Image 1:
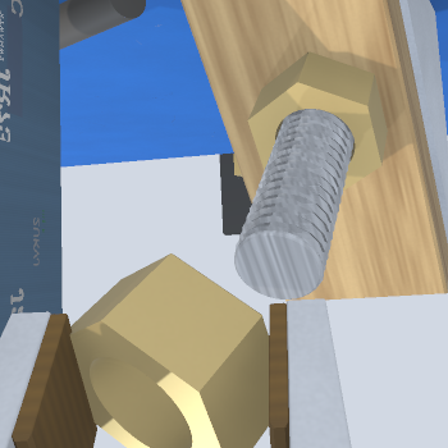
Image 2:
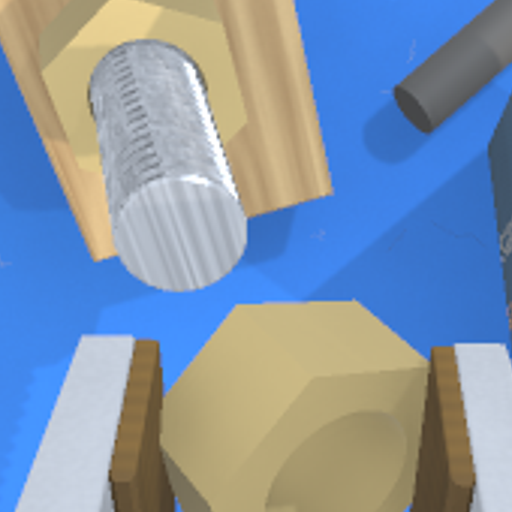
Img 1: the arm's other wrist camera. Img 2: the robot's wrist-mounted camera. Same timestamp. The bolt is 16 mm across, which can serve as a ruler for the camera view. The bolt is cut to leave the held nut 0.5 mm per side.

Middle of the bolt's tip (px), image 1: (277,268)
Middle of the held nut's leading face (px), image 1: (203,335)
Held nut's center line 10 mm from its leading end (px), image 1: (157,387)
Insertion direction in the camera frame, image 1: [0.16, -0.54, 0.83]
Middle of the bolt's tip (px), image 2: (182,238)
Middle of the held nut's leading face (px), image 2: (266,407)
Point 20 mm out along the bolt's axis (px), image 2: (207,340)
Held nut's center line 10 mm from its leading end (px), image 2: (318,461)
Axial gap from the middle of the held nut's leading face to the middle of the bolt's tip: 22.7 mm
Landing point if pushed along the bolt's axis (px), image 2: (232,288)
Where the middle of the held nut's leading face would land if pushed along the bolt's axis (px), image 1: (242,230)
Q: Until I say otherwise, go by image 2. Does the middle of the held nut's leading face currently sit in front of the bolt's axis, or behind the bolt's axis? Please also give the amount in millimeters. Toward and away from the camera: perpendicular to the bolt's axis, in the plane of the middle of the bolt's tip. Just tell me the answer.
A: Behind, 8.5 mm
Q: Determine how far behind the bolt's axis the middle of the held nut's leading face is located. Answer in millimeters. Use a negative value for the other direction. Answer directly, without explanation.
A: 8.5
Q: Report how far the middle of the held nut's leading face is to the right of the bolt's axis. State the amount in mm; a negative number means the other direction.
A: 4.2
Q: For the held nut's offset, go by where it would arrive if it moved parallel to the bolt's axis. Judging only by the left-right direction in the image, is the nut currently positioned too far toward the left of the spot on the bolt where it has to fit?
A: No
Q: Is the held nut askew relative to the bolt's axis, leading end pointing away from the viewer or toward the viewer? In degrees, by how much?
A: Toward, 3°
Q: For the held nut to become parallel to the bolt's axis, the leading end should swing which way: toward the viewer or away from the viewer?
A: Away
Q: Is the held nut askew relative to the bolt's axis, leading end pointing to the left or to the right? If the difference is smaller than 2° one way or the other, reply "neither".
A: Left
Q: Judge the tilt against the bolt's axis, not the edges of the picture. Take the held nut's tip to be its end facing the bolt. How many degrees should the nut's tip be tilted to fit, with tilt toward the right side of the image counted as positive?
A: 20°
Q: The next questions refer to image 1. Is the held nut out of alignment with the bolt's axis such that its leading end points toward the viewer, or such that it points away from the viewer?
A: Toward
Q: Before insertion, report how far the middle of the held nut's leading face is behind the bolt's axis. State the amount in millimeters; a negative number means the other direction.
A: -5.7
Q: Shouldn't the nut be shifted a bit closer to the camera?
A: No
